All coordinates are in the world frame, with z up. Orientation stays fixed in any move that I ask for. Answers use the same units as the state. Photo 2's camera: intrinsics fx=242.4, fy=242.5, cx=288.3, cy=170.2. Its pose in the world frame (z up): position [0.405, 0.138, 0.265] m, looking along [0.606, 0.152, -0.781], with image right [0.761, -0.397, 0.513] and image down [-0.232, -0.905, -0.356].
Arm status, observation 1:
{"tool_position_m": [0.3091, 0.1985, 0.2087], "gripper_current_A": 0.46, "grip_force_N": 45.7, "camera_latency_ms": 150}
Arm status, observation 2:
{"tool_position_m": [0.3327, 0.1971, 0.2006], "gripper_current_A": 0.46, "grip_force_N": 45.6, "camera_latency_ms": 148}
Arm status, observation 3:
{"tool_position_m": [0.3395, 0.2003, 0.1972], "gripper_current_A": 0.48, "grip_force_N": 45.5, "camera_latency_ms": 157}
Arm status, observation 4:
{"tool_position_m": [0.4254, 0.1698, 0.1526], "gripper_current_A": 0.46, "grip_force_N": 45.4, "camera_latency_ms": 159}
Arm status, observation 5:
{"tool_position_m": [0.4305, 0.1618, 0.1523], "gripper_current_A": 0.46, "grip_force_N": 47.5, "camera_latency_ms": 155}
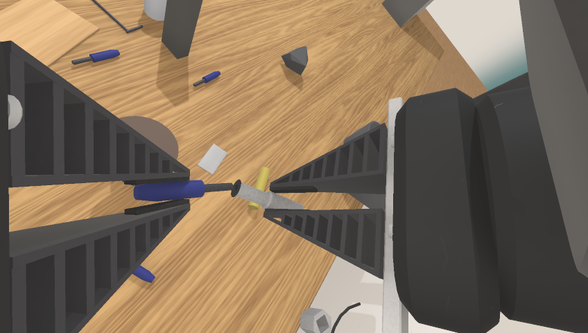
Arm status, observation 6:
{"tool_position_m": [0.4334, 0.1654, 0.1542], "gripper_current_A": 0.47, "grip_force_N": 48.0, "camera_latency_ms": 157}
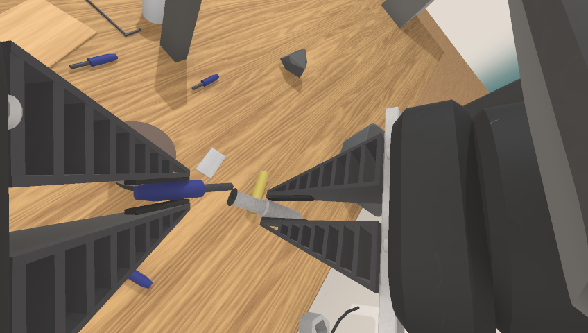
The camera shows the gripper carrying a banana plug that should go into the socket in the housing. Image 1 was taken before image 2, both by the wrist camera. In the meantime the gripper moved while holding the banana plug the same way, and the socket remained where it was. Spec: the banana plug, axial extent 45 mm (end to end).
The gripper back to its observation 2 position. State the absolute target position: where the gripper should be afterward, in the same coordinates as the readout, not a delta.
[0.3327, 0.1971, 0.2006]
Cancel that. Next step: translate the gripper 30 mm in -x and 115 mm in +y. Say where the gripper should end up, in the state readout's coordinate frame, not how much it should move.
[0.4034, 0.2804, 0.1542]
